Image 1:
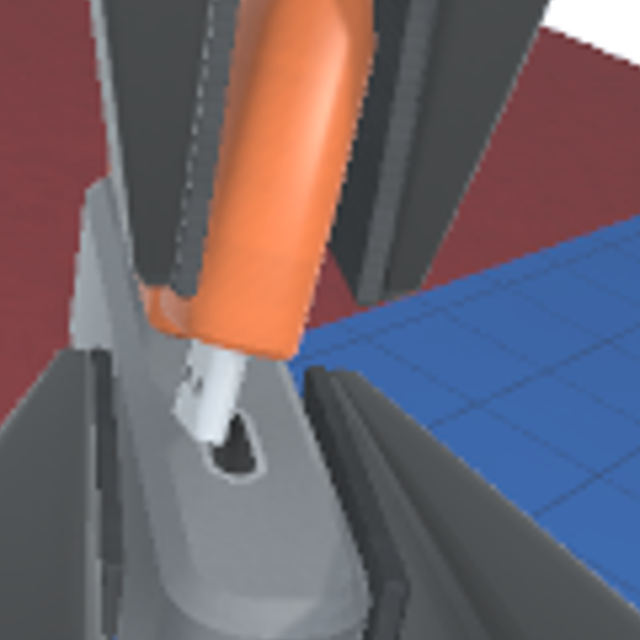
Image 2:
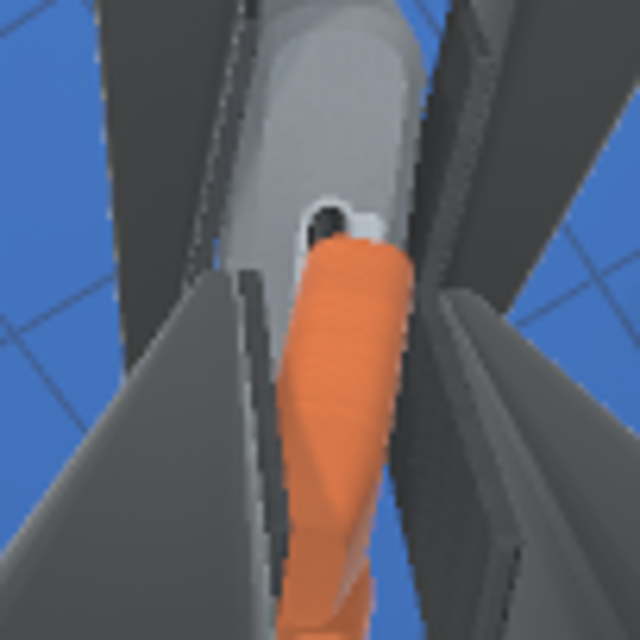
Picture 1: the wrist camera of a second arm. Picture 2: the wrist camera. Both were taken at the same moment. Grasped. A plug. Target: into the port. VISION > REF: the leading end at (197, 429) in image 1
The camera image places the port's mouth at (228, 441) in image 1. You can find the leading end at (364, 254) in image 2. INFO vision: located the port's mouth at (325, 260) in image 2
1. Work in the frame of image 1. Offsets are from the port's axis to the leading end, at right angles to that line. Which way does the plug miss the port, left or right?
left

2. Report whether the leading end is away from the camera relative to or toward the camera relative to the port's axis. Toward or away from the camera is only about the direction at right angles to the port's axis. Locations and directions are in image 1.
toward

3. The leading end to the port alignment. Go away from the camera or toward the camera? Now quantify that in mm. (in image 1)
2 mm away

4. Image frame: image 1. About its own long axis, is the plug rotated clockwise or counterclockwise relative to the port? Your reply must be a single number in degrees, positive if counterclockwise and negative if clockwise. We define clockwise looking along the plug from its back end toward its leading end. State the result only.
0

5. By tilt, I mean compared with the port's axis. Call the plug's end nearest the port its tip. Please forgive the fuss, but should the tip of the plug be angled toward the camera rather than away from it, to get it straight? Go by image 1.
No

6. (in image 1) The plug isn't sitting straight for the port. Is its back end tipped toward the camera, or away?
Away

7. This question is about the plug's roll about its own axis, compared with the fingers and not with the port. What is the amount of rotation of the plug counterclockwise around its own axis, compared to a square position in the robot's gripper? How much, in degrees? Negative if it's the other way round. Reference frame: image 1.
2

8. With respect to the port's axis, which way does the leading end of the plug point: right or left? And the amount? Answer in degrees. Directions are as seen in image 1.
6° left

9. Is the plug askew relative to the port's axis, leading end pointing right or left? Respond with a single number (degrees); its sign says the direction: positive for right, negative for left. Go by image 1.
-6

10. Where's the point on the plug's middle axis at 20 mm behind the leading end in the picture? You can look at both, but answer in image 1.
(271, 151)

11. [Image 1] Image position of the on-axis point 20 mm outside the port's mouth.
(272, 184)

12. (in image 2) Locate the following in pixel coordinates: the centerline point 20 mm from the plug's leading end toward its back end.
(329, 426)

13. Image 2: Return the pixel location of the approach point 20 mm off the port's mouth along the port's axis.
(347, 364)

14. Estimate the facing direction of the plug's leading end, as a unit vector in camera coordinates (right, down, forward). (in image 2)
[0.27, -0.49, 0.83]

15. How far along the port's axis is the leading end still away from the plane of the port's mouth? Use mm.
2 mm

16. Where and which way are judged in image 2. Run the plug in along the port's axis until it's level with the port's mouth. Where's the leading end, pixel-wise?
(362, 246)

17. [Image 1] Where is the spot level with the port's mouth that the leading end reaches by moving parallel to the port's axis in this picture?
(193, 450)
